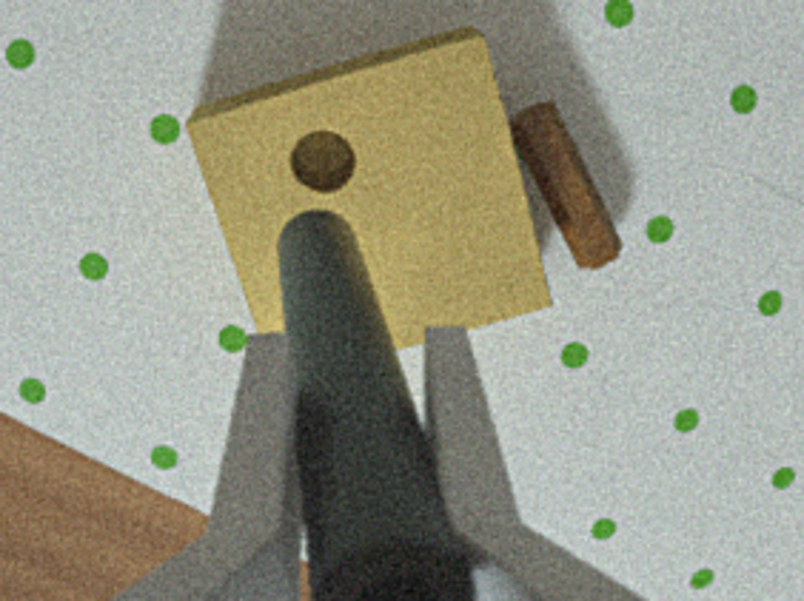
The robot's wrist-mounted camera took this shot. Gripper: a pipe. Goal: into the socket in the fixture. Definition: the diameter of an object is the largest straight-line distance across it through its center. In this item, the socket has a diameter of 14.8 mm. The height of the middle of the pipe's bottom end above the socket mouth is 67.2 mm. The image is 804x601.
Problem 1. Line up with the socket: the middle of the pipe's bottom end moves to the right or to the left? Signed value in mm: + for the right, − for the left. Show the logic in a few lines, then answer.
Leading end at [317, 248], socket at [323, 161]
Gap along the axis ≈ 67.2 mm
Pushed straight in, it lands at [315, 161]
Its miss has a component of 7.7 px to the left
Scale that way ≈ 4.34 px/mm
Offset = 7.7 / 4.34 = 1.8 mm
Final answer: +1.8

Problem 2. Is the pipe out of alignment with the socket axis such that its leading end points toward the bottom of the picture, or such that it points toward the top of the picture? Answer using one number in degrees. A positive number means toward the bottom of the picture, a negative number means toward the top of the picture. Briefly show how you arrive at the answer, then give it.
Leading end at [317, 248]
50 mm back along its center line: [343, 365]
If it were straight, that would be at [319, 368]
The difference has a component of 3.1 px toward the top of the picture
At about 7.38 px/mm, that's 3.1 / 7.38 = 0.4 mm
Its rear end leans asin(0.4 / 50) = 0° that way
Final answer: 0

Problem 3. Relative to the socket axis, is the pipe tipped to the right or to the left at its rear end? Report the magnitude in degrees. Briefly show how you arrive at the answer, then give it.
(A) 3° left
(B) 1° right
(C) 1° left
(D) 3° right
Leading end at [317, 248]
50 mm back along its center line: [343, 365]
If it were straight, that would be at [319, 368]
The difference has a component of 23.5 px to the right
At about 8.08 px/mm, that's 23.5 / 8.08 = 2.9 mm
Its rear end leans asin(2.9 / 50) = 3° that way, so its leading end points to the left
Final answer: D

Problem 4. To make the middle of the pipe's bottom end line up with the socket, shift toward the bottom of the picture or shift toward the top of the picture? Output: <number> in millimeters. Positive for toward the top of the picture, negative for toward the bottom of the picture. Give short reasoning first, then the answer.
Leading end at [317, 248], socket at [323, 161]
Gap along the axis ≈ 67.2 mm
Pushed straight in, it lands at [315, 161]
Its miss has a component of 0.1 px toward the bottom of the picture
Scale that way ≈ 4.21 px/mm
Offset = 0.1 / 4.21 = 0.0 mm
Final answer: 0.0
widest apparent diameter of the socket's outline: 64 px
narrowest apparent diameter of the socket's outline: 62 px
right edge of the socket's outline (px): [355, 161]
